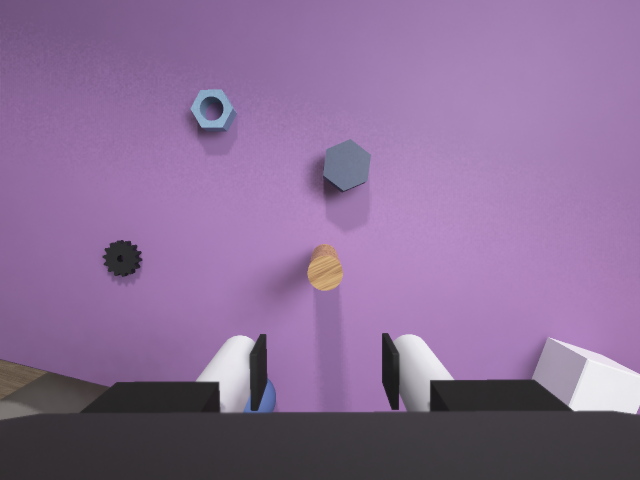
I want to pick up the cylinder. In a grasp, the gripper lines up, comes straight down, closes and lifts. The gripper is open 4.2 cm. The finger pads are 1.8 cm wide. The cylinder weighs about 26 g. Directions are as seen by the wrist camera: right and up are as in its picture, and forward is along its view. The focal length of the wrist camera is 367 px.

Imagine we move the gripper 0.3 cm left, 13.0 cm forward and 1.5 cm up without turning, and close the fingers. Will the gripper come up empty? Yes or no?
No

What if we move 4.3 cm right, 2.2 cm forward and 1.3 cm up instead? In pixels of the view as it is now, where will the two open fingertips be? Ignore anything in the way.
[374, 310] and [473, 309]

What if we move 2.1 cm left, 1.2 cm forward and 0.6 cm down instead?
[219, 363] and [324, 362]

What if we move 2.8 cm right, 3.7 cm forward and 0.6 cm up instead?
[337, 320] and [427, 319]

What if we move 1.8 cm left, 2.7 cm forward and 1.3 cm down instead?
[235, 368] and [331, 368]
